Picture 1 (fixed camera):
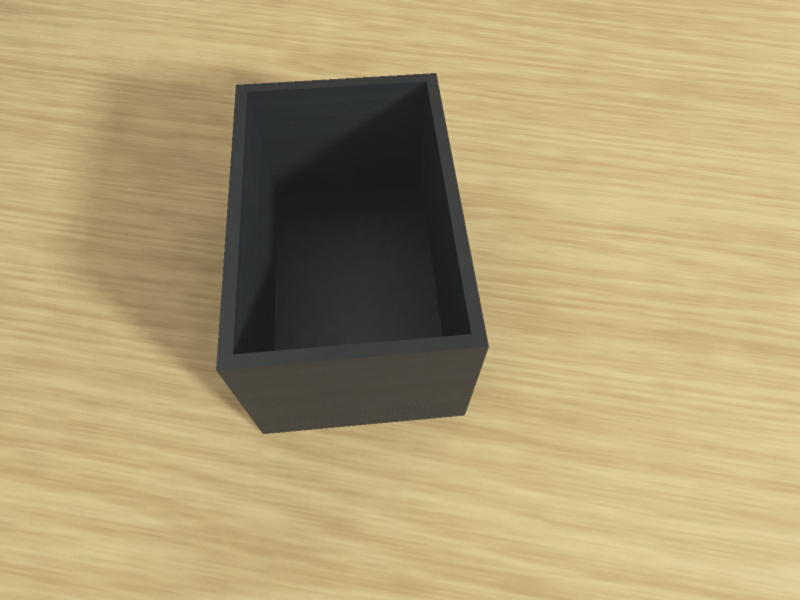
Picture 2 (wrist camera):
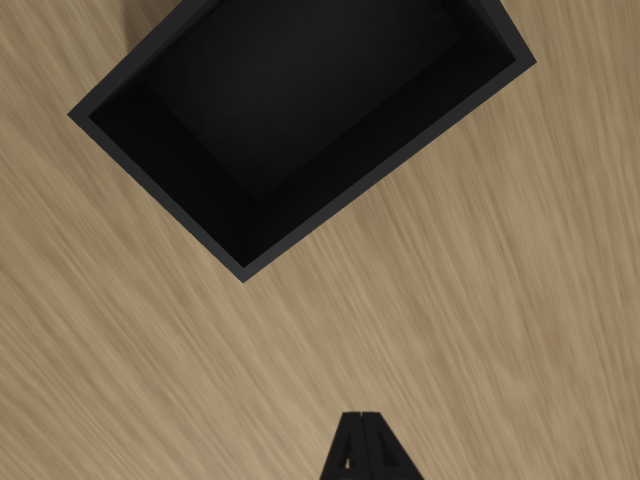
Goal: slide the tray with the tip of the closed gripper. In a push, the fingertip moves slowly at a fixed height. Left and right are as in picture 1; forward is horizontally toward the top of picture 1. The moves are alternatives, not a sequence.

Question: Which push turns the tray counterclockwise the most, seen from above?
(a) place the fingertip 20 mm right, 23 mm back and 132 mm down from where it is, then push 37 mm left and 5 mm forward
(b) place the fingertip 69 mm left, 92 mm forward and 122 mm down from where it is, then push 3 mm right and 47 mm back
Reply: (b)

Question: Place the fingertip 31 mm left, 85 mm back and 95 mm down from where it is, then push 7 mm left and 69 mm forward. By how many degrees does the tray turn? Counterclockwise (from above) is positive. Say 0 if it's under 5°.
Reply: 0

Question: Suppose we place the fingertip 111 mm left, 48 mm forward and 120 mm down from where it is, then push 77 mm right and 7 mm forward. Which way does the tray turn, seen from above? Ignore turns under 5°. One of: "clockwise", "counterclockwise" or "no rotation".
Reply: clockwise

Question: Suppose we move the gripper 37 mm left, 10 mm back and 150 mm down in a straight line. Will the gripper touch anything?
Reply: Yes.

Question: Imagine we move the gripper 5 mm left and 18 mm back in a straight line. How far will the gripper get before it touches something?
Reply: All the way

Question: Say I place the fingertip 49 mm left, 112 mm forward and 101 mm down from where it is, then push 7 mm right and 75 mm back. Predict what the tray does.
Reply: It slides along with almost no turn.

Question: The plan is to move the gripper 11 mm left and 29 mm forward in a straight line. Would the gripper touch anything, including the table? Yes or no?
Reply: No

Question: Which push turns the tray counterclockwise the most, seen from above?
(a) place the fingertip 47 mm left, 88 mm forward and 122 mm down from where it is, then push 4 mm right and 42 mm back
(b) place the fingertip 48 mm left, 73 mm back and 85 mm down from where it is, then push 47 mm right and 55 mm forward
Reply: (b)

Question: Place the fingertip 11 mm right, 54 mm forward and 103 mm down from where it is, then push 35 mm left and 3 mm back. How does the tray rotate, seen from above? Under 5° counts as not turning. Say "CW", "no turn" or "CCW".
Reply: CCW

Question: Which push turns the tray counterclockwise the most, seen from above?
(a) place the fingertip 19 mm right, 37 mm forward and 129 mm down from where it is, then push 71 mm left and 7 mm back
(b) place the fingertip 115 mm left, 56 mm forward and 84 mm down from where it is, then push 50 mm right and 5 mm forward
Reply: (a)

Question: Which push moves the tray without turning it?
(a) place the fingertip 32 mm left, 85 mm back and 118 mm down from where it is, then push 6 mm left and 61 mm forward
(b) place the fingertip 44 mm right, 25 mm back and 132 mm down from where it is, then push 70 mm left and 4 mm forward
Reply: (a)
